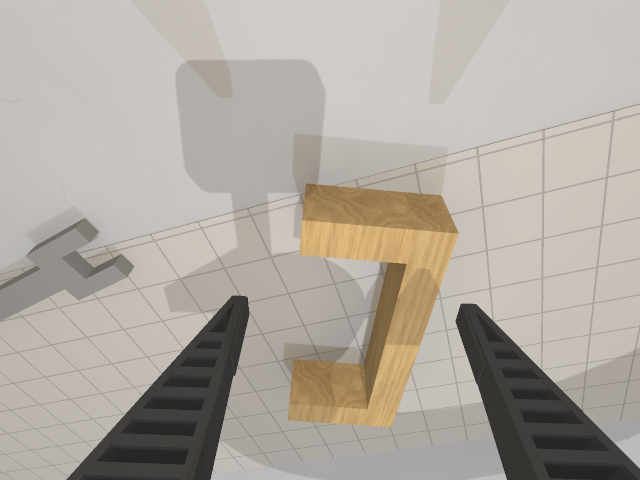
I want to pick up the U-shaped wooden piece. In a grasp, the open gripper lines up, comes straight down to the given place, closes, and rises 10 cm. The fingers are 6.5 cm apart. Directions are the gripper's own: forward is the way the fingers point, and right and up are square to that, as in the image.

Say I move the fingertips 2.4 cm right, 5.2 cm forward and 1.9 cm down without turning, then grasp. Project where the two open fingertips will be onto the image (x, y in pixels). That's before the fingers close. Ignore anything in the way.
[326, 255] and [472, 260]

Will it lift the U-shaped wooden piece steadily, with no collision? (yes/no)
yes

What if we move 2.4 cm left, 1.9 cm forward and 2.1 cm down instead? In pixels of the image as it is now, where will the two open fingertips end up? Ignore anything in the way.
[198, 309] and [369, 314]

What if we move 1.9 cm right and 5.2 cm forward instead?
[314, 217] and [470, 222]

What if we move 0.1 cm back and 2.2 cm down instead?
[253, 355] and [444, 362]

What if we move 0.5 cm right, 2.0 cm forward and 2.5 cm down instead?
[275, 314] and [443, 320]
